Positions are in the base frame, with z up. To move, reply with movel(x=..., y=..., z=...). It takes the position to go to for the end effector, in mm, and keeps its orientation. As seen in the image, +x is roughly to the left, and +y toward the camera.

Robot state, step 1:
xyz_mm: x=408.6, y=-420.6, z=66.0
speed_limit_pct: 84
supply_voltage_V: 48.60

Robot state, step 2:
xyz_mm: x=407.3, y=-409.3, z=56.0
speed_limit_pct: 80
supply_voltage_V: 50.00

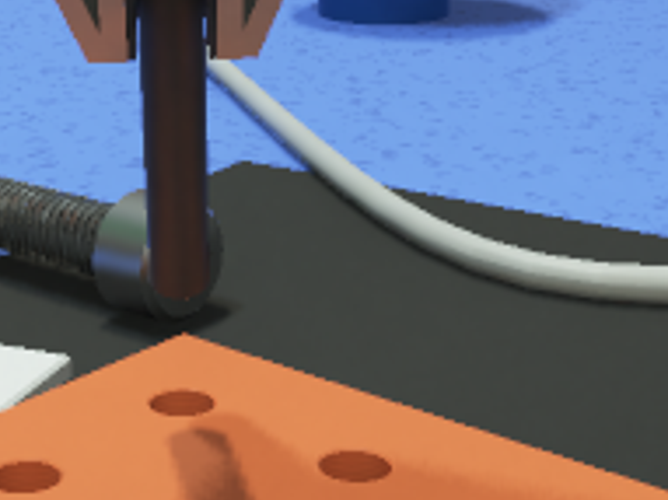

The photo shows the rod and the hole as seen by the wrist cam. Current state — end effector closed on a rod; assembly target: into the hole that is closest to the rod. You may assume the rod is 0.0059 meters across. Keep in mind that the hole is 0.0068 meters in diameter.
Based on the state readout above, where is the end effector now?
x=407.3, y=-409.3, z=56.0
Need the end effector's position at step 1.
x=408.6, y=-420.6, z=66.0
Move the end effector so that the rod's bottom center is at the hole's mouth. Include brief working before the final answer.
Now at x=407.3, y=-409.3, z=56.0
Move by x=-0.1, y=-4.6, z=-14.7
x: 407.3 - 0.1 = 407.2
y: -409.3 - 4.6 = -413.9
z: 56.0 - 14.7 = 41.3
Answer: movel(x=407.2, y=-413.9, z=41.3)
